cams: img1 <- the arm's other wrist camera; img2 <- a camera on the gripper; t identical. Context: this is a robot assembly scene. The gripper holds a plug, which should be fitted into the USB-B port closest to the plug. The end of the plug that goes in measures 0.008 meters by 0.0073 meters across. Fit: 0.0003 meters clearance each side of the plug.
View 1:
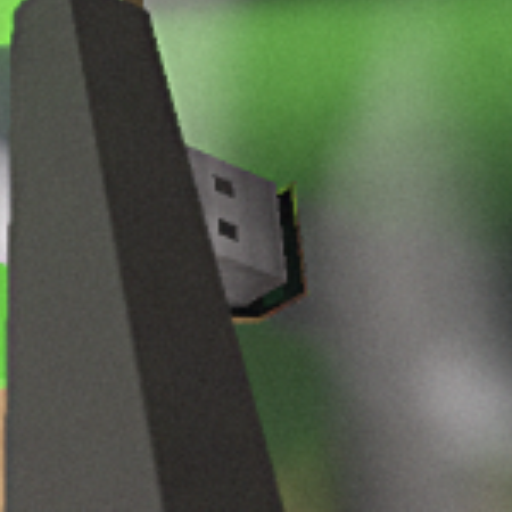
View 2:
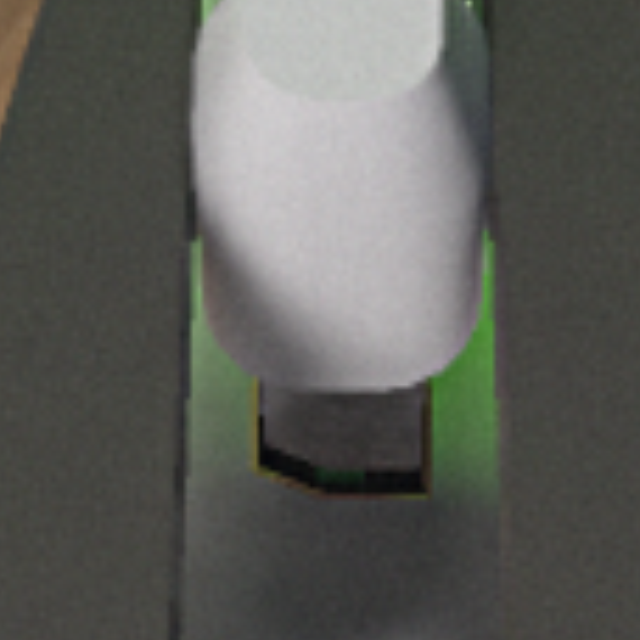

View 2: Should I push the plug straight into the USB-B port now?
Yes. It's lined up and straight, so push it straight in.
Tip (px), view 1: (250, 252)
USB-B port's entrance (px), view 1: (261, 260)
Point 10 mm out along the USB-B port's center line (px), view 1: (159, 218)
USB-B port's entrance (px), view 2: (341, 407)
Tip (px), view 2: (341, 390)
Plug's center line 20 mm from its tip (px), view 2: (342, 167)
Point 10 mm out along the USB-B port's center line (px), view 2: (340, 301)
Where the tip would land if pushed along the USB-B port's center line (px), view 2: (341, 402)
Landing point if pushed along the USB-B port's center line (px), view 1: (261, 256)

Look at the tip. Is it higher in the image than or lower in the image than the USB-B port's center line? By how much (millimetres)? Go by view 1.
0.2 mm higher

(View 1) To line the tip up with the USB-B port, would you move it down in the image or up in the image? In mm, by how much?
0.2 mm down

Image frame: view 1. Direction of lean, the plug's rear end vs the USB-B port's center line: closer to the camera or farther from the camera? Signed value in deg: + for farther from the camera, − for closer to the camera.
0
